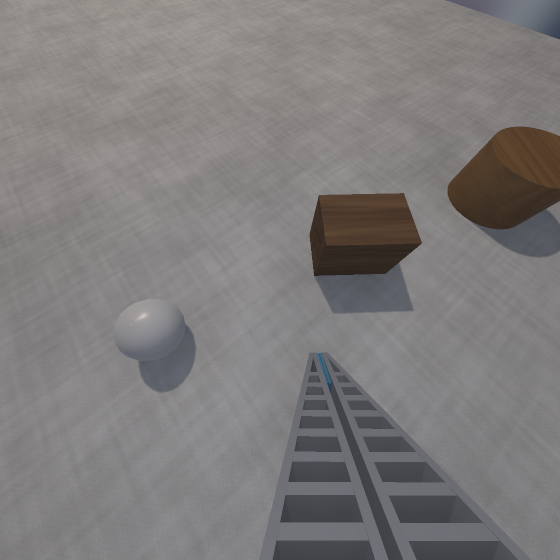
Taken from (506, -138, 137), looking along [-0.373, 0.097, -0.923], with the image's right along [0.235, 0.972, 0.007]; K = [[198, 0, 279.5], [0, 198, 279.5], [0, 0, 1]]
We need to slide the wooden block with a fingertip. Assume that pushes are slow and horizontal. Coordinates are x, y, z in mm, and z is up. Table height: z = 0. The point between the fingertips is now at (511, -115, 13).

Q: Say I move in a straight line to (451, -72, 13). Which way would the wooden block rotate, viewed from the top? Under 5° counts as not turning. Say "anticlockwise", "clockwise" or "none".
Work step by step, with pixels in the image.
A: The push goes from (318, 361) to (349, 257).
In the image, it goes mostly up.
The center of mass is at (355, 237). Projected to the push's height, it's at (351, 244).
The push's line passes through the center of mass.
Pushing up, through the center of mass, slides it with almost no turn.
Answer: none

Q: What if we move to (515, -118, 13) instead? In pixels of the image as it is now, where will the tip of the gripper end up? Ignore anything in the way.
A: (314, 369)

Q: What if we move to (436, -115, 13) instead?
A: (286, 251)
